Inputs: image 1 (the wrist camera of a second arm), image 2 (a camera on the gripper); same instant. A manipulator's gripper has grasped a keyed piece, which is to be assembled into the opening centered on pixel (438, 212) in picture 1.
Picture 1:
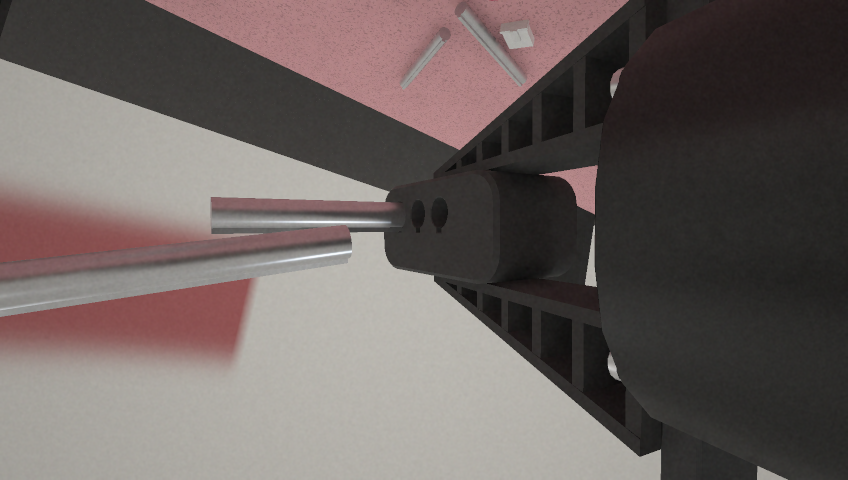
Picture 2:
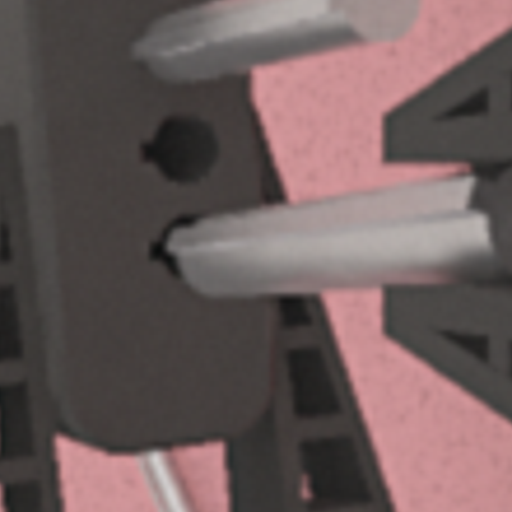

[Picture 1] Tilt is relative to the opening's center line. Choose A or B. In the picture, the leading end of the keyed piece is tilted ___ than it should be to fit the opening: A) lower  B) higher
B

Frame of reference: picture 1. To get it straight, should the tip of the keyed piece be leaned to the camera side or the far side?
Lean it 3° to the far side.

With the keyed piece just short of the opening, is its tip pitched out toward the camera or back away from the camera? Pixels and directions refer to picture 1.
Out toward the camera

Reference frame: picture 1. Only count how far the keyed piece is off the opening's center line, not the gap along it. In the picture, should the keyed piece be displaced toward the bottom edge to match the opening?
No

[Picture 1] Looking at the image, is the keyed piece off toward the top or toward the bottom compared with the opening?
It's off toward the bottom of the image.

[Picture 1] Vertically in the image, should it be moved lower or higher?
Higher
